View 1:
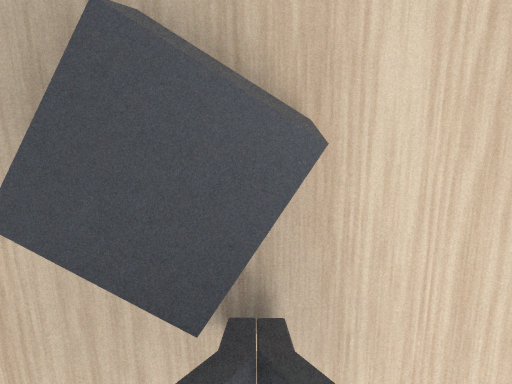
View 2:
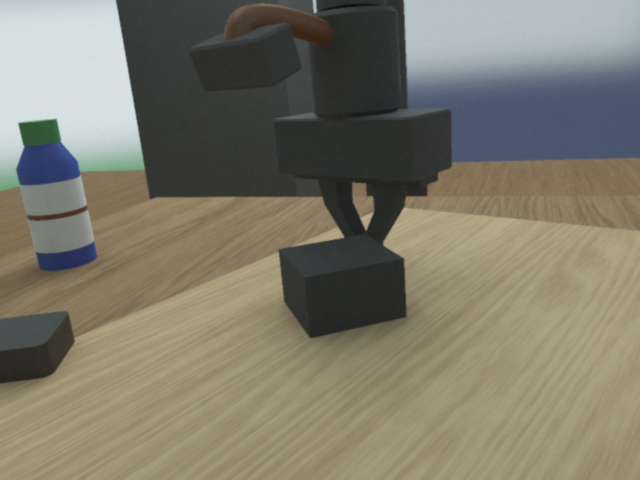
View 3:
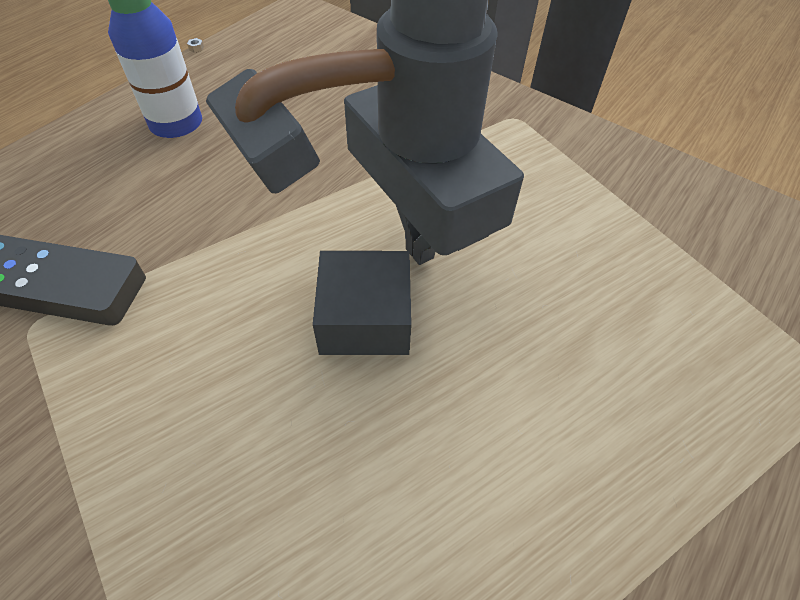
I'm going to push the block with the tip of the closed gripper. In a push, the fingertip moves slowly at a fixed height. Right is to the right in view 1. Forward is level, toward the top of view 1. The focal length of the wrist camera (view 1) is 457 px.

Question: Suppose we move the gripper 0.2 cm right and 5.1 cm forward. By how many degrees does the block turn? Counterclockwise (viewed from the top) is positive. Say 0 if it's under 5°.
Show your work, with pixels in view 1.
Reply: The push goes from (256, 335) to (265, 179).
In view 1, it goes mostly up.
The center of mass is at (165, 166). Projected to the push's height, it's at (173, 156).
The push's line passes right of the center of mass.
Pushing up, right of the center of mass, turns it counterclockwise.
Answer: 20
